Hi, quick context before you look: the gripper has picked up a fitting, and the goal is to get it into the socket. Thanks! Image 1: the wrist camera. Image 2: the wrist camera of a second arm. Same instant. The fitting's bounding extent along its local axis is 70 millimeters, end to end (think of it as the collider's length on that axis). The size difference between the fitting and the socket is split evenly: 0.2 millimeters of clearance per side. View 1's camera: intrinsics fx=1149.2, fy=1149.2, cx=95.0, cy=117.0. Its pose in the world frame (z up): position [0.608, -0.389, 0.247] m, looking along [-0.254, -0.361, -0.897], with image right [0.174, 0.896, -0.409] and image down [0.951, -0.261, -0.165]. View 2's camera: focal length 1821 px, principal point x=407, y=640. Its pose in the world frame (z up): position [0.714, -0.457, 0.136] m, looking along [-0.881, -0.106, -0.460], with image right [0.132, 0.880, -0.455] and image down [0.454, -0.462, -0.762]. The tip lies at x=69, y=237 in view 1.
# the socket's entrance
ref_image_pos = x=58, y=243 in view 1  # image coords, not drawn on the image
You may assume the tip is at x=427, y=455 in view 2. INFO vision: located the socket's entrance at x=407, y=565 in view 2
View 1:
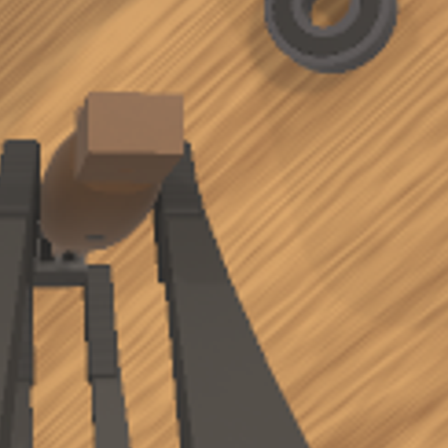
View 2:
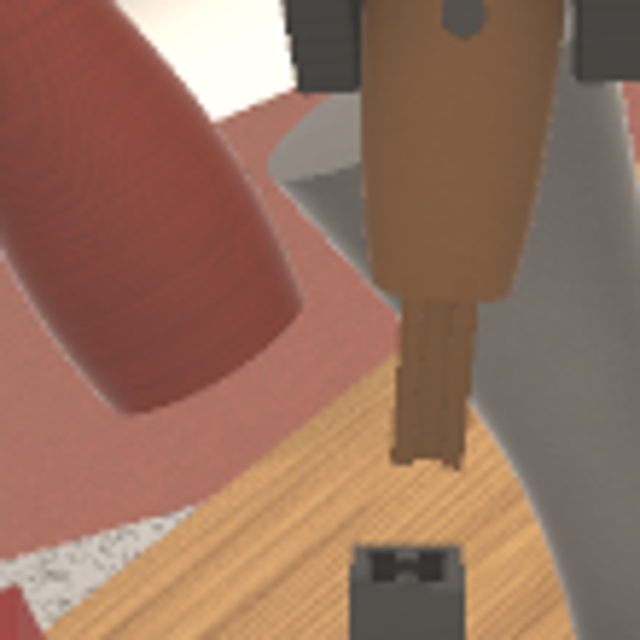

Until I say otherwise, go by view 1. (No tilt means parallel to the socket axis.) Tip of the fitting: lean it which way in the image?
Right
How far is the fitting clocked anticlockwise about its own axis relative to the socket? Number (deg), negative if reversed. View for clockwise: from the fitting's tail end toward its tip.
-2.4
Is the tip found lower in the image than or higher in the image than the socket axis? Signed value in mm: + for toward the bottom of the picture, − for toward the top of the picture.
0.8
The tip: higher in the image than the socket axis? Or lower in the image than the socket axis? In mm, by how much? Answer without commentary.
Lower, 0.8 mm
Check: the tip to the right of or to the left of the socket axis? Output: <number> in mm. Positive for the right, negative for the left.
1.7
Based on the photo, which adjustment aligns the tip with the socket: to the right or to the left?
Left
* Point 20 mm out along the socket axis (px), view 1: x=60, y=222
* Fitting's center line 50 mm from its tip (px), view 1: x=110, y=167
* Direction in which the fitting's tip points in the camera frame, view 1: [-0.12, 0.27, 0.96]
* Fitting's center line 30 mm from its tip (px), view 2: x=459, y=68
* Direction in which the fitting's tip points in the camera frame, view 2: [-0.07, 0.89, 0.46]
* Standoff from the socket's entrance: 10.1 mm
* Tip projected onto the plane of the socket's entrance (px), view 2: x=426, y=570
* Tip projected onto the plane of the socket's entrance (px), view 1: x=68, y=247
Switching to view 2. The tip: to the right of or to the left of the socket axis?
Right
